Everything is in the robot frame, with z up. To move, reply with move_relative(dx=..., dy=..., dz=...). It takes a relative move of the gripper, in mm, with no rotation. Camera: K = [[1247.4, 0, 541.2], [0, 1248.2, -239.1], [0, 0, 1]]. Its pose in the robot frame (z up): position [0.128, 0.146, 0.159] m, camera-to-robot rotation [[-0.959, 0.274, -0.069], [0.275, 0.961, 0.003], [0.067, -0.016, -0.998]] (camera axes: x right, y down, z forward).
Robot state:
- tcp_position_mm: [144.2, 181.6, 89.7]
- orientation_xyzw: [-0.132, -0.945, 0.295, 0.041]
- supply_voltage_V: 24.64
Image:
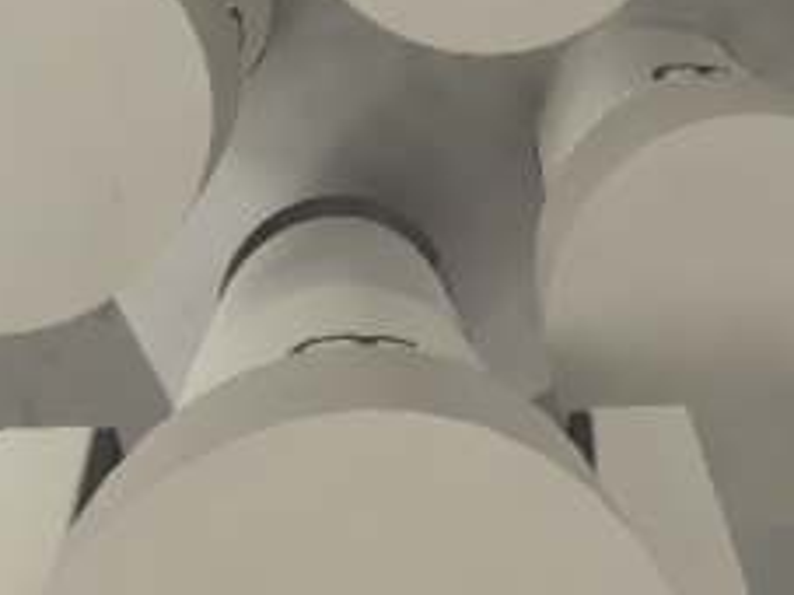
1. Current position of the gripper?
[144.2, 181.6, 89.7]
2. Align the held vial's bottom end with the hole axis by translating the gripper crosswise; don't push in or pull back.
move_relative(dx=-0.1, dy=-0.8, dz=0.0)
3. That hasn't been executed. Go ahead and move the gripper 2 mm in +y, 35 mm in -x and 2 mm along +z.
move_relative(dx=-35.0, dy=2.0, dz=2.0)
